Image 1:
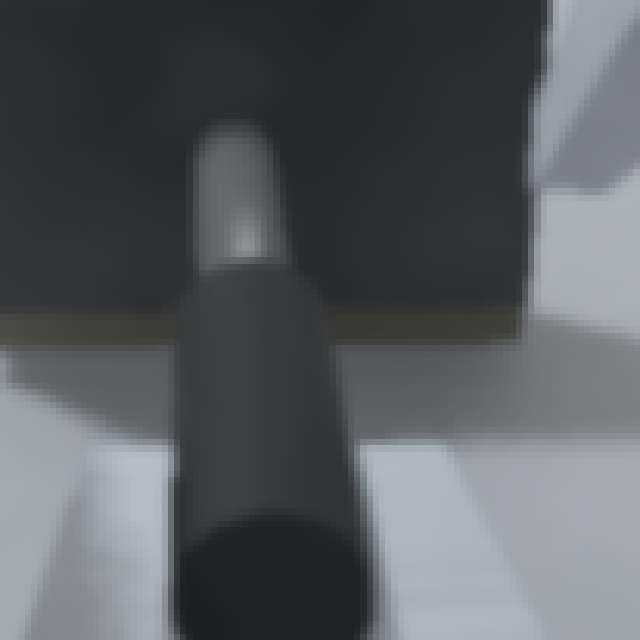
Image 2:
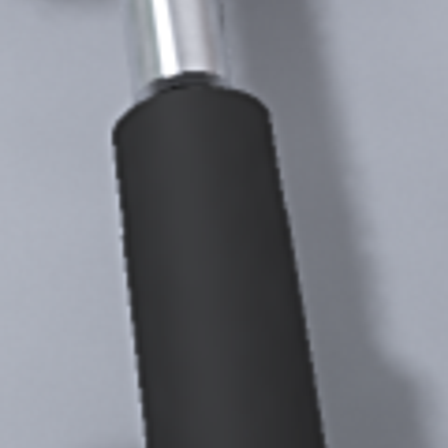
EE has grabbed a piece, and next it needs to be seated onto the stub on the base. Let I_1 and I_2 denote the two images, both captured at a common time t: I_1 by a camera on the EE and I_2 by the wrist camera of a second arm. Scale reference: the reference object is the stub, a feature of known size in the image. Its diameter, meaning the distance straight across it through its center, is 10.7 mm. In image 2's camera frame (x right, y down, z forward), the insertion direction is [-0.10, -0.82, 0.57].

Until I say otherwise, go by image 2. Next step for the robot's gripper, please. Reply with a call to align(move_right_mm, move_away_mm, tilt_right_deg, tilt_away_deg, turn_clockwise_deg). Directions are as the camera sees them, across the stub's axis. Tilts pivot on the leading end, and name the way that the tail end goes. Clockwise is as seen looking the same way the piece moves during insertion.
align(-0.3, 0.0, 0, 0, 0)
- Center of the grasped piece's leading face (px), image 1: [251, 329]
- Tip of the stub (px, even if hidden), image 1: [247, 321]
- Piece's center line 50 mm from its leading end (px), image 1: [268, 548]
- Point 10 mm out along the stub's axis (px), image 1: [251, 356]
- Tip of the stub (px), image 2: [185, 106]
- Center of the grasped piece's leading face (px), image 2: [191, 126]
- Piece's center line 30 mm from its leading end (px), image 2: [229, 399]
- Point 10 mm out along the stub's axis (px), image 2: [198, 192]
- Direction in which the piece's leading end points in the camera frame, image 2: [-0.09, -0.82, 0.57]
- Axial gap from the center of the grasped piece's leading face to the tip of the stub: 2.4 mm
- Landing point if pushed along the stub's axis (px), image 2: [188, 106]
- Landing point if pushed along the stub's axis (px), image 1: [250, 321]
